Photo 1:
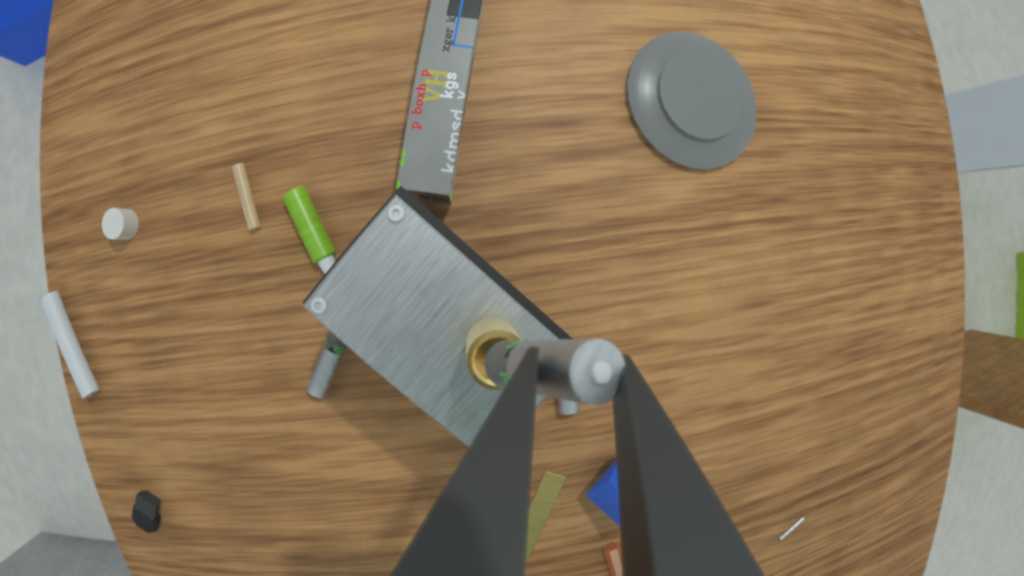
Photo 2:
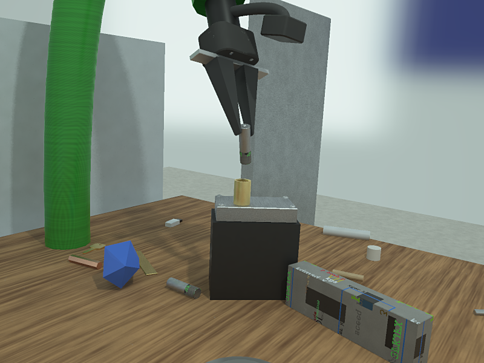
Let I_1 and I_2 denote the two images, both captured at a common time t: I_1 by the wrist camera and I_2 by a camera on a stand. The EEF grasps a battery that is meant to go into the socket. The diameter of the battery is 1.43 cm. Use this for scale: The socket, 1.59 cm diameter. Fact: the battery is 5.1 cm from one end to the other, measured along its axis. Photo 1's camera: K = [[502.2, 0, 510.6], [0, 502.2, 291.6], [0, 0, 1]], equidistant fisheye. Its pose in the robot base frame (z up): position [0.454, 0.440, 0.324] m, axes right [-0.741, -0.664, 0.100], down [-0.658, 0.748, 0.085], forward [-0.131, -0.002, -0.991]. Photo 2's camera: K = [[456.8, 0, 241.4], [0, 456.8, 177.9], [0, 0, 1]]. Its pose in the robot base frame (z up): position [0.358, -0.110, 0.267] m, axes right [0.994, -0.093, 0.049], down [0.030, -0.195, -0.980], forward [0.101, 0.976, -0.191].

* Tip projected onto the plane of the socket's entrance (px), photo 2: (244, 180)
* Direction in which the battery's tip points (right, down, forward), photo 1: [-0.40, 0.09, 0.91]
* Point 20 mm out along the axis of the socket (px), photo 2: (243, 164)
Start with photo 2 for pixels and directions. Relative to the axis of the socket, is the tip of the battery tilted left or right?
Right
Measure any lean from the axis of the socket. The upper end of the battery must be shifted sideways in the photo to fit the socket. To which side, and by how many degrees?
Right, 5°
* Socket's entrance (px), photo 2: (242, 180)
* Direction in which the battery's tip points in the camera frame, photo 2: [0.04, 0.85, 0.52]
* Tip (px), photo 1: (506, 364)
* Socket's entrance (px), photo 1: (497, 360)
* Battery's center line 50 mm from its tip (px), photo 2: (244, 125)
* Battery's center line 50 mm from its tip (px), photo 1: (599, 372)
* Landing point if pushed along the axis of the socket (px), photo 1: (500, 348)
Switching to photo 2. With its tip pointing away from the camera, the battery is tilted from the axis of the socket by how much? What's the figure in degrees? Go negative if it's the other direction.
20
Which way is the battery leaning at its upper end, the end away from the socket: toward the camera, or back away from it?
Toward the camera
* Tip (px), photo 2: (245, 162)
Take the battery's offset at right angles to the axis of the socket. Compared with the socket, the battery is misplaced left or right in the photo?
Right
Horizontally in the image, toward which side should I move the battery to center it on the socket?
The left.
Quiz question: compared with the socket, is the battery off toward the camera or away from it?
Toward it
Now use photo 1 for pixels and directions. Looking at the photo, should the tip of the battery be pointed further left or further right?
It should be pointed further right.
